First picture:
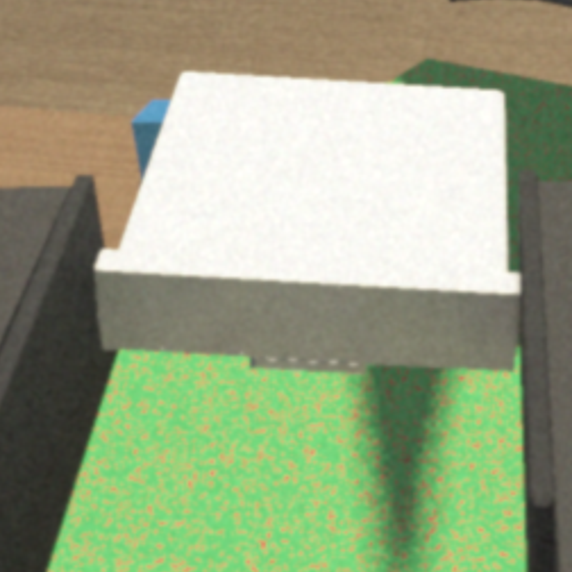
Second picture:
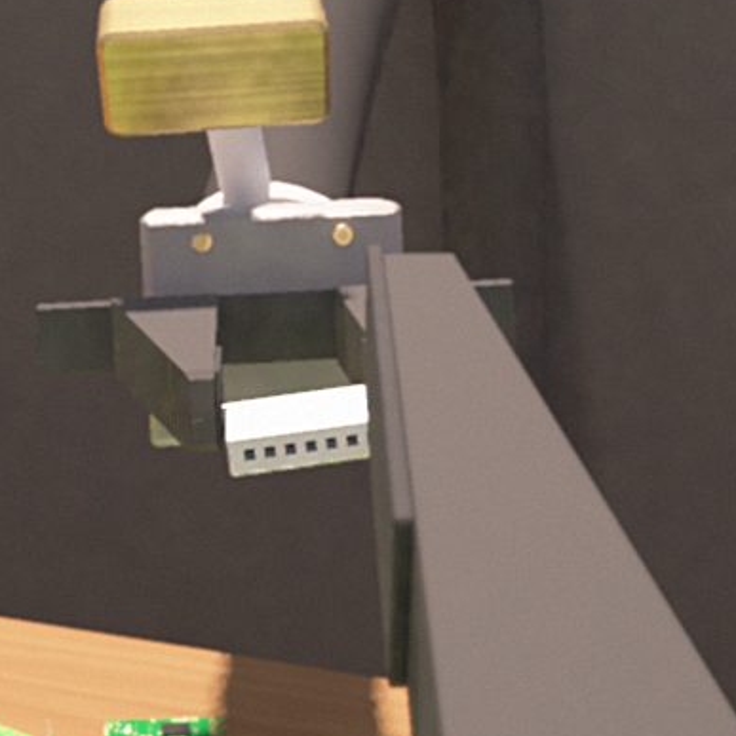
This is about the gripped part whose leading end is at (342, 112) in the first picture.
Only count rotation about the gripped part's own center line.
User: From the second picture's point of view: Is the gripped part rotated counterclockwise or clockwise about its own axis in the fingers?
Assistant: counterclockwise

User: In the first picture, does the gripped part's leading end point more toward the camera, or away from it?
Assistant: away

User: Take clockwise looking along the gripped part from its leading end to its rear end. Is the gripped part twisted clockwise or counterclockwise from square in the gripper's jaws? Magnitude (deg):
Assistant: counterclockwise, 5 degrees
